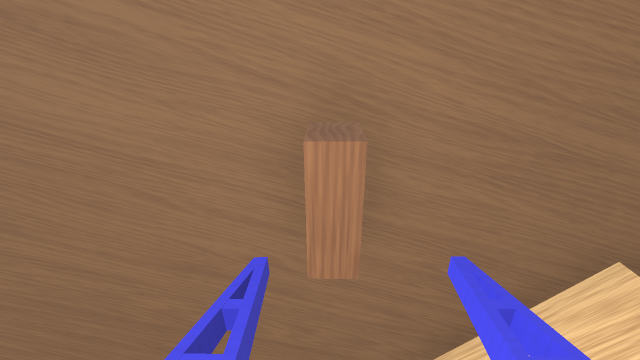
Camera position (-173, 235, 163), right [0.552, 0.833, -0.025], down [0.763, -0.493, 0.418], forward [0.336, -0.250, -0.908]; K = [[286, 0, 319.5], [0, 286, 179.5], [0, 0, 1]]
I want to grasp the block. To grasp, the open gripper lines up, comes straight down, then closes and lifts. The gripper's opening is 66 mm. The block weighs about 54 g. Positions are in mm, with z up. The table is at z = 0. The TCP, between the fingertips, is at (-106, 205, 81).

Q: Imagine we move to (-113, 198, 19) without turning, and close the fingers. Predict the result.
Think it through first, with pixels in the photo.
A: Open fingertips: (272, 188) and (389, 187)
Their height above the table: 19 mm
Way in: clear.
The fingers overlap it by 19 mm from their tips.
Width at the pads: 28 mm
Once gripped, the pads press on it head-on.
Weight: about 54 g
Center of mass: (333, 200), 8 mm horizontally from the middle of where it's gripped
The pads can hold that.
Answer: It's held firmly, and lifts cleanly.
